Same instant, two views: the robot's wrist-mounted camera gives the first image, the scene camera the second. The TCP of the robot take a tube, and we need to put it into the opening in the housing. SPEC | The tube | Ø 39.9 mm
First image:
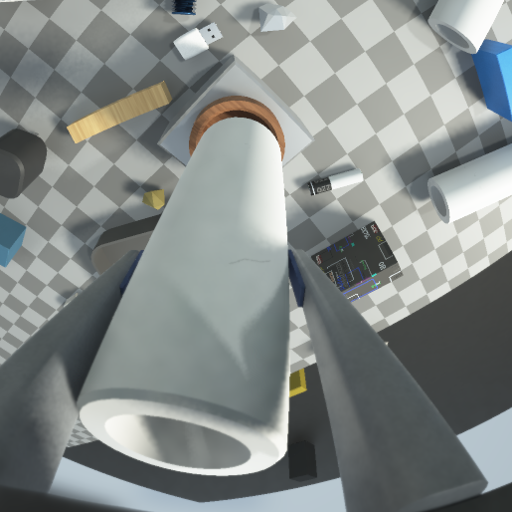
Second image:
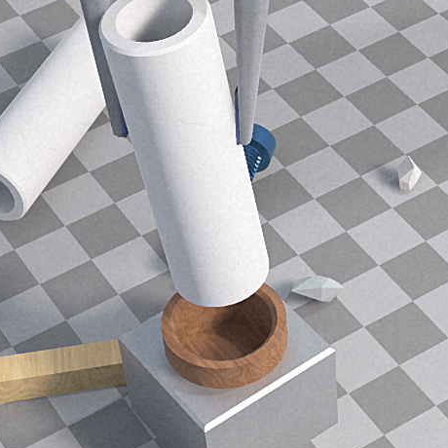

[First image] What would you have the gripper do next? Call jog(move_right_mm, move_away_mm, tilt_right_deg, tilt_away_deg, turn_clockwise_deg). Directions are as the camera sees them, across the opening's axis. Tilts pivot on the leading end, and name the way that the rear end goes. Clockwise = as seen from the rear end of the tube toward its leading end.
jog(-0.5, 4.2, 6, 0, 0)
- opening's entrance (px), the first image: (237, 147)
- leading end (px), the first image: (238, 157)
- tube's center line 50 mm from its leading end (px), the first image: (227, 211)
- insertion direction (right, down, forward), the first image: [0.08, -0.64, 0.76]
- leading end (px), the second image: (221, 270)
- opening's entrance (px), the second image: (223, 319)
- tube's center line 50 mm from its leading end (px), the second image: (197, 182)
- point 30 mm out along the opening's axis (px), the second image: (217, 271)
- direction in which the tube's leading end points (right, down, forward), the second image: [0.13, 0.68, 0.72]
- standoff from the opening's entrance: 26 mm
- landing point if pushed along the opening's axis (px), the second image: (225, 312)
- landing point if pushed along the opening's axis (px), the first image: (237, 140)

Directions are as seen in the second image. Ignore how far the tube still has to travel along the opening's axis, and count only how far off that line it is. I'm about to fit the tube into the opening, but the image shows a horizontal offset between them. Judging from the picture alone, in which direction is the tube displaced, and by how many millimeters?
Right, 1 mm.
